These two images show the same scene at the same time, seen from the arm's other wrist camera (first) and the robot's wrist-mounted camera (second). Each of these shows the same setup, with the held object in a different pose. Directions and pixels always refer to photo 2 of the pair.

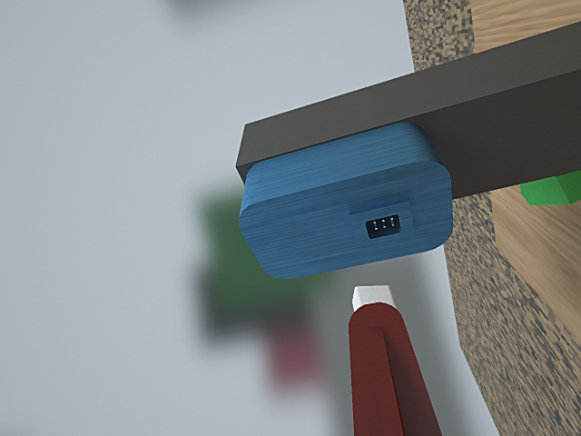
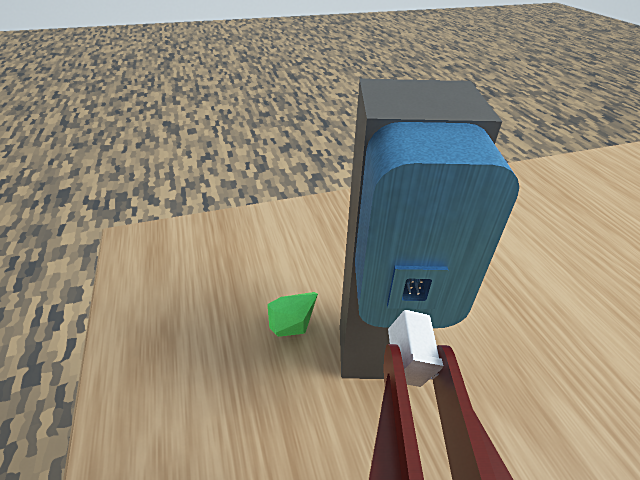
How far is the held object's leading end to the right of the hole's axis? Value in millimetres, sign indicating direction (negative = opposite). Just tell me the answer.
-4.6
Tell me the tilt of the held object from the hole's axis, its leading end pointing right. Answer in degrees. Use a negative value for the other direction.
1.1
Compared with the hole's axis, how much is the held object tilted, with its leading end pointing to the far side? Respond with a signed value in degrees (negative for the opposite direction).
-3.3
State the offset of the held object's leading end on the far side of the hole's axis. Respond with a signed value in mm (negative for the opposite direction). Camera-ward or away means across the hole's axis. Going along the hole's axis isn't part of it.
-11.1
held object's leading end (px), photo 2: (408, 322)
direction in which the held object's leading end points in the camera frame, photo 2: [0.01, -0.70, 0.71]

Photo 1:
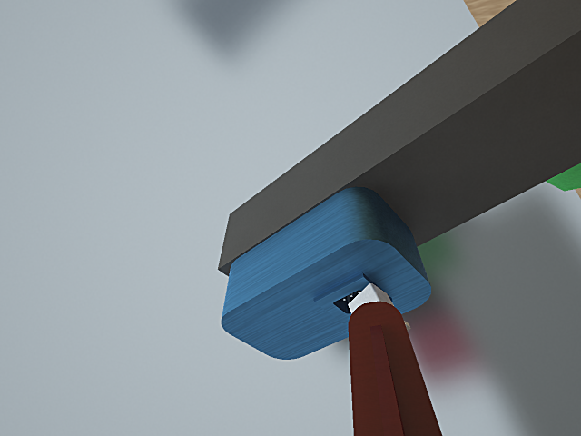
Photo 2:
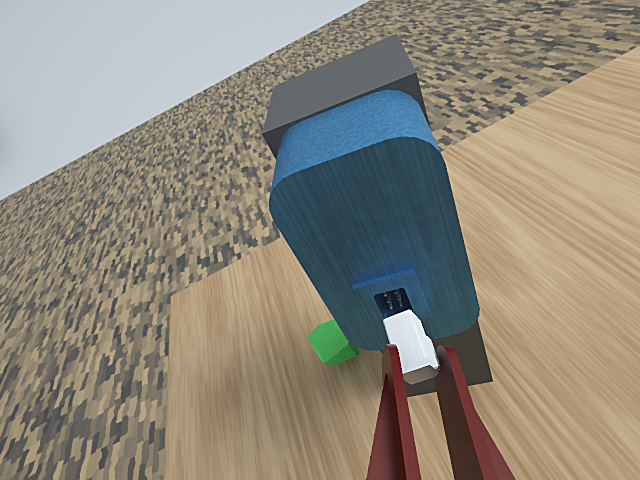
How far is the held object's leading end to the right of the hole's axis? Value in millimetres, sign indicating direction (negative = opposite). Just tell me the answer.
1.5
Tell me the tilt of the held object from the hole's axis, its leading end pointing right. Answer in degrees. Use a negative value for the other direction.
-7.7
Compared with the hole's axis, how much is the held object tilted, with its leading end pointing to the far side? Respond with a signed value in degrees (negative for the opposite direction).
-14.6
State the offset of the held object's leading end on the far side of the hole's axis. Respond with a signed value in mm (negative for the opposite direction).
5.6
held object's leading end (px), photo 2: (401, 320)
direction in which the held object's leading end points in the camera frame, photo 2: [-0.18, -0.79, 0.59]

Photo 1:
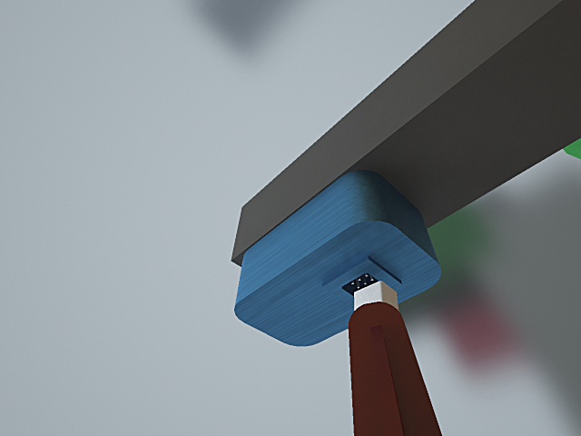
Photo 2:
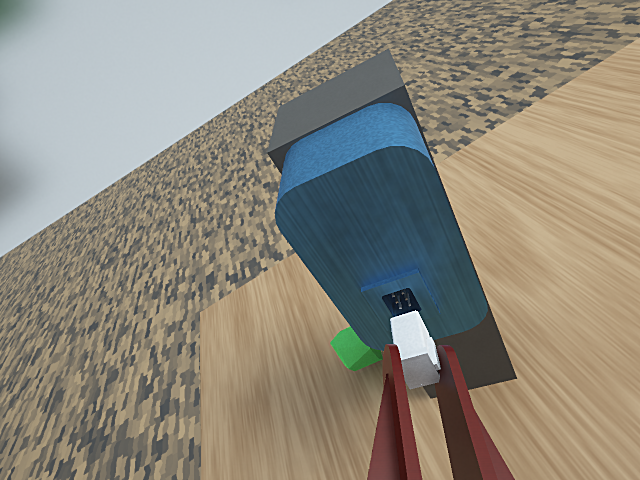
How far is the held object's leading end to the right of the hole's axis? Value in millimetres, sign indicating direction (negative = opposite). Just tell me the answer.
1.0
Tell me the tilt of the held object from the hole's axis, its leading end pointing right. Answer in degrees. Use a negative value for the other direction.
0.1
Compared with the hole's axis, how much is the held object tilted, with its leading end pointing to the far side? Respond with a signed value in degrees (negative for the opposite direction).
4.9
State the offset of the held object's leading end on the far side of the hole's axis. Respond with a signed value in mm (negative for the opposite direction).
4.5
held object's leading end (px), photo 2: (409, 325)
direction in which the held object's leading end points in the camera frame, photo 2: [0.04, -0.57, 0.82]

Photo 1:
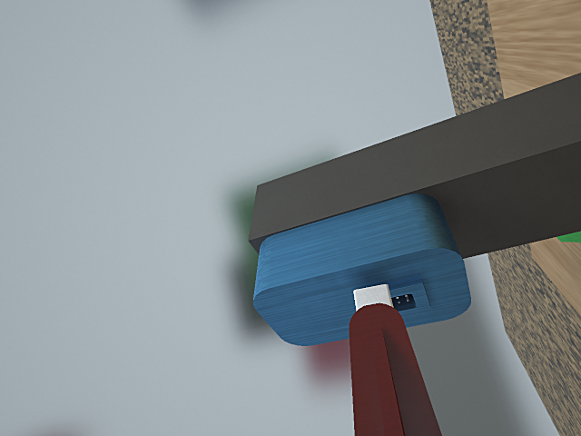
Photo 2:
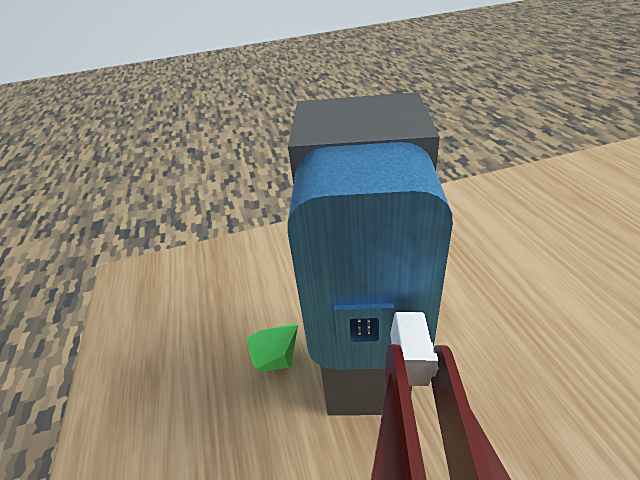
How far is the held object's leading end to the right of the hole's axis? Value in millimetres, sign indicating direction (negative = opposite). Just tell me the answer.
12.8
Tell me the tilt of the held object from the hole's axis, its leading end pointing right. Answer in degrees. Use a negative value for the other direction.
-0.8
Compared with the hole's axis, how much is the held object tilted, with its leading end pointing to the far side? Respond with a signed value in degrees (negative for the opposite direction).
-1.8
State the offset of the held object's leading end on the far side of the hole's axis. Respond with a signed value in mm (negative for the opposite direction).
-4.7
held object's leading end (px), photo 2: (406, 323)
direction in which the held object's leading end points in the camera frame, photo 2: [0.01, -0.65, 0.76]

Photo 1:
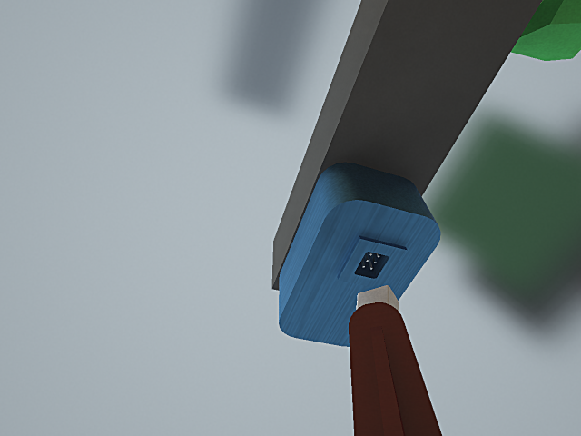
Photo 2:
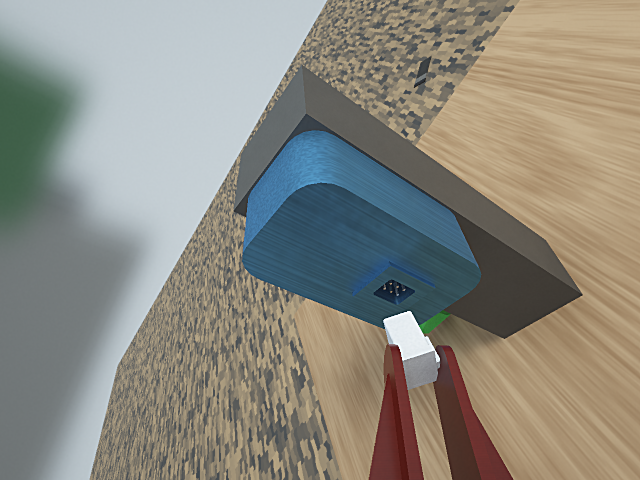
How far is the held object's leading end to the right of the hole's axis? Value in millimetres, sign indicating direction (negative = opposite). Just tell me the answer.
-1.0
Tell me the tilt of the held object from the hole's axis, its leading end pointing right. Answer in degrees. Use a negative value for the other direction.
-9.4
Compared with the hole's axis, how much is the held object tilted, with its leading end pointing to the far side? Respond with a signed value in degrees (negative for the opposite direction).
9.6
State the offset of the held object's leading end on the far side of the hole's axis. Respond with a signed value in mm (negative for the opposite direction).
-1.2
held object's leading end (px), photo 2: (399, 327)
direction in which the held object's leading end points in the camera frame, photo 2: [-0.18, -0.52, 0.83]

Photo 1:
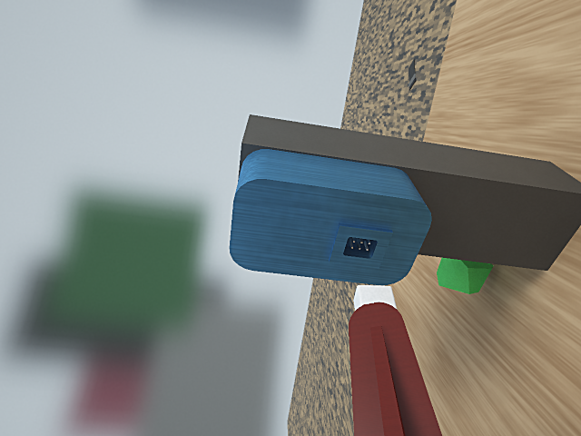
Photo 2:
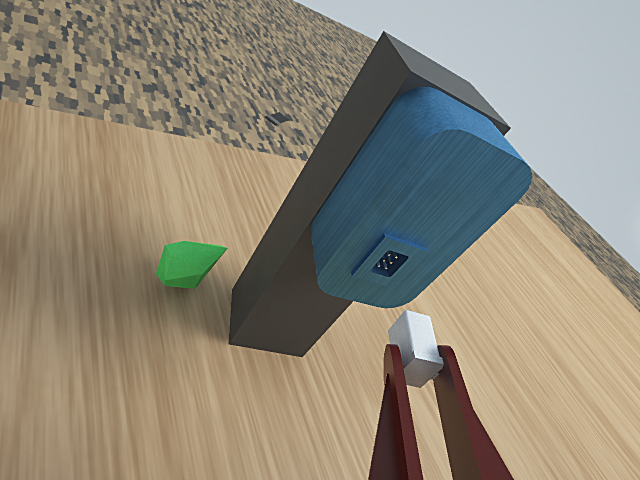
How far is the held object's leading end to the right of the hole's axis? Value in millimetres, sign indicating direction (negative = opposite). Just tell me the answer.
0.1
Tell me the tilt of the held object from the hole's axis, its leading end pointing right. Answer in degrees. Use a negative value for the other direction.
5.3
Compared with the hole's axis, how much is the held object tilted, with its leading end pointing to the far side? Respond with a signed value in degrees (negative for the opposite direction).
5.5
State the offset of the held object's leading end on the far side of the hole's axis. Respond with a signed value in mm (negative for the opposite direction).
-0.1
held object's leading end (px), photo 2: (408, 323)
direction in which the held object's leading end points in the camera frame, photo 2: [0.01, -0.65, 0.76]
